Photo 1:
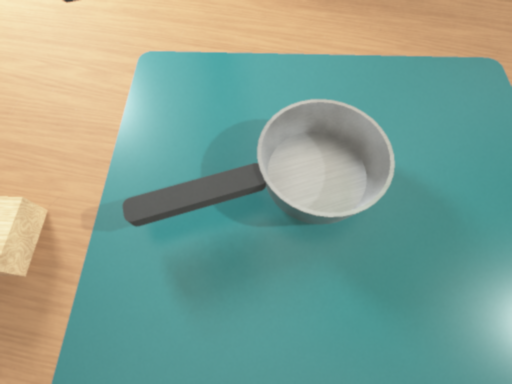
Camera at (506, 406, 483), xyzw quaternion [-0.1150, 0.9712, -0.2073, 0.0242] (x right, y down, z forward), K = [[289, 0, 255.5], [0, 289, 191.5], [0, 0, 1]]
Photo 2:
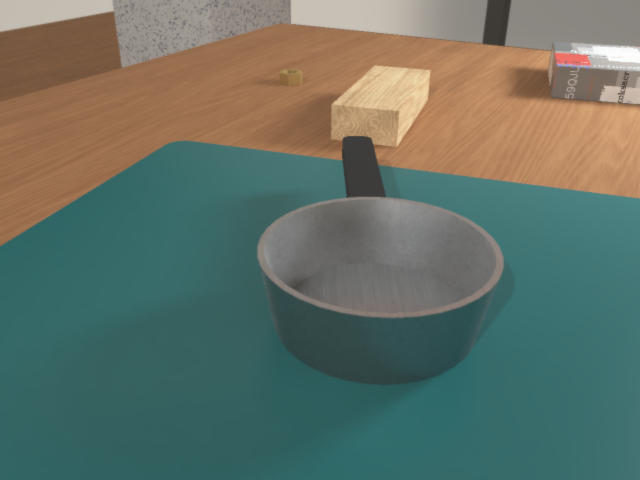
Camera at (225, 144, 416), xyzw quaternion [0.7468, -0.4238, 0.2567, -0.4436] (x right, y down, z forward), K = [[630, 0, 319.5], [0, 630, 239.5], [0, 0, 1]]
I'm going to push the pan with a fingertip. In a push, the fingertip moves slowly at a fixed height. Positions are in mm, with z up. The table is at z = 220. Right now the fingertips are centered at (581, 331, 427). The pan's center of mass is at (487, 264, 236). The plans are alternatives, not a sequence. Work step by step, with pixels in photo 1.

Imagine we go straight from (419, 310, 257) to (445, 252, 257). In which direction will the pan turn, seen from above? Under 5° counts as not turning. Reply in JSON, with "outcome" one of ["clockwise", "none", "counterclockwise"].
Center of mass: (309, 169)
Path: (386, 223) to (360, 157)
Looking along the push, its line passes 43 mm right of the center of mass.
Pushing on the right turns it counterclockwise.
Answer: {"outcome": "counterclockwise"}

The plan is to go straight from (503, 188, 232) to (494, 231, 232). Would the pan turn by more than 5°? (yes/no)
Center of mass: (309, 169)
Path: (305, 109) to (306, 143)
Looking along the push, its line passes 1 mm right of the center of mass.
That leaves almost no lever to turn it.
Answer: no

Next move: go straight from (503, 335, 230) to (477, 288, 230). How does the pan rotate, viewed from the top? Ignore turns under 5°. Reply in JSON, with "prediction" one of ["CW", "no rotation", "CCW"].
Center of mass: (309, 169)
Path: (278, 237) to (314, 197)
Looking along the push, its line passes 21 mm right of the center of mass.
Pushing on the right turns it counterclockwise.
Answer: {"prediction": "CCW"}

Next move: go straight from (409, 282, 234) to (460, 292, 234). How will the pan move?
Center of mass: (309, 169)
Path: (388, 205) to (332, 203)
Looking along the push, its line passes 33 mm left of the center of mass.
Pushing on the left turns it clockwise.
Answer: It slides, and turns clockwise by about 20° (seen from above).

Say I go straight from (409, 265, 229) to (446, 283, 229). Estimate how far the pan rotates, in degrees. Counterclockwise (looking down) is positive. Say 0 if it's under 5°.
Center of mass: (309, 169)
Path: (387, 190) to (347, 199)
Looking along the push, its line passes 35 mm left of the center of mass.
Pushing on the left turns it clockwise.
Answer: -15
